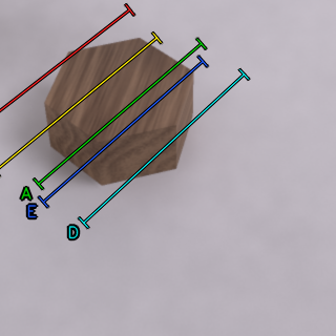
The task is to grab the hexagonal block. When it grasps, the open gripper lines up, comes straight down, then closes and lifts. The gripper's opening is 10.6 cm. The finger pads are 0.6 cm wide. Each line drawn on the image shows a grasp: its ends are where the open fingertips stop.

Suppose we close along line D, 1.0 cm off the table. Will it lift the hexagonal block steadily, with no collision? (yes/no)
no
